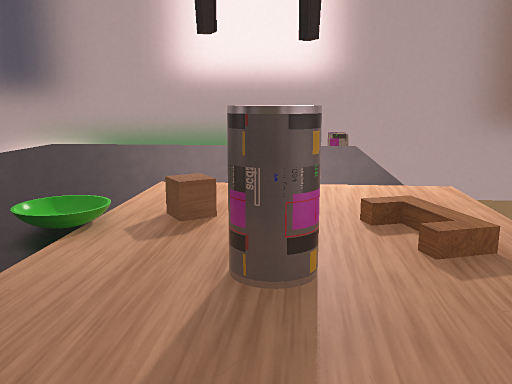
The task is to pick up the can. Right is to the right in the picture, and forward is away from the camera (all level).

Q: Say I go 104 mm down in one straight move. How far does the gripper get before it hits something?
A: All the way
